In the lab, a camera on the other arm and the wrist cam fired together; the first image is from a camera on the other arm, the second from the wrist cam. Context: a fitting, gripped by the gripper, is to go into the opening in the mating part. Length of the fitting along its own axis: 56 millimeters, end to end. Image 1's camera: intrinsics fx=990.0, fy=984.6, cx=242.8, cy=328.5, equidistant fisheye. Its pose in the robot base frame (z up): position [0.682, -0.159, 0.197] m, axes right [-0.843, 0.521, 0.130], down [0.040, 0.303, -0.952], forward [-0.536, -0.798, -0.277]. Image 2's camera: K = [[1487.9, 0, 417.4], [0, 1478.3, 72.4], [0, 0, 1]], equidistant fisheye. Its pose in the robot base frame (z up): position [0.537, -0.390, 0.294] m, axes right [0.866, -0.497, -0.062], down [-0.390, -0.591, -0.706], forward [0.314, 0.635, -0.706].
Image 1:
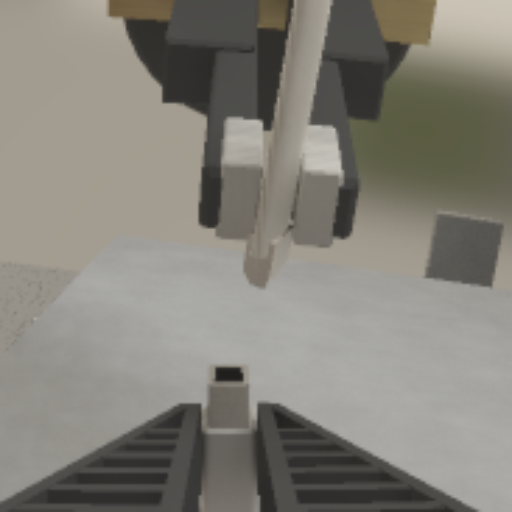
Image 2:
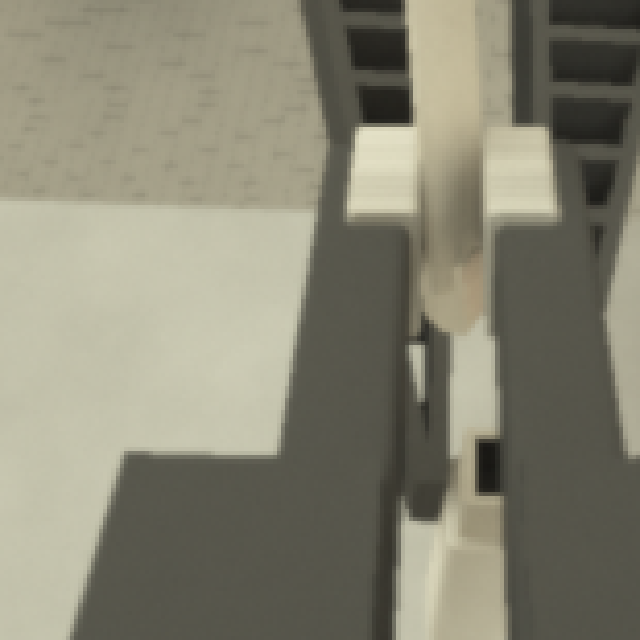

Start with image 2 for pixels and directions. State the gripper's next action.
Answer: Swing the fitting's tail end 11° to the right and 16° toward the viewer, pivoting on its leading end. Turn it 25° anticlockwise, as seen from its tail end. Move the fitting 7.1 mm to the right and 5.5 mm toward the viewer. Then push it straight in.
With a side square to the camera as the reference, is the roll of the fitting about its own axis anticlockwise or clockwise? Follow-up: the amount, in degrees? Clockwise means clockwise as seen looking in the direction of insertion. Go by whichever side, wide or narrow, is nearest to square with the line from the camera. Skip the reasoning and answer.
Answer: 27° clockwise
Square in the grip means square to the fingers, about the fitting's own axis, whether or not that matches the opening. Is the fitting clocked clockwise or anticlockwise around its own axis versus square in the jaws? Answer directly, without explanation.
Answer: Clockwise
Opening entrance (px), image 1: [228, 374]
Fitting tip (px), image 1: [262, 281]
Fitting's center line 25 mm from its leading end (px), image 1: [284, 158]
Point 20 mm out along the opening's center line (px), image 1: [228, 275]
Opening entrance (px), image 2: [497, 466]
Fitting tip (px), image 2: [462, 323]
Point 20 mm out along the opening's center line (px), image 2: [516, 375]
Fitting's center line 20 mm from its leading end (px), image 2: [452, 173]
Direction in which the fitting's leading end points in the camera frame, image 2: [0.07, 0.89, 0.44]
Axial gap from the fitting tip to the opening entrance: 20.5 mm
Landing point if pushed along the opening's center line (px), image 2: [447, 419]
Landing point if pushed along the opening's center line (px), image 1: [261, 386]
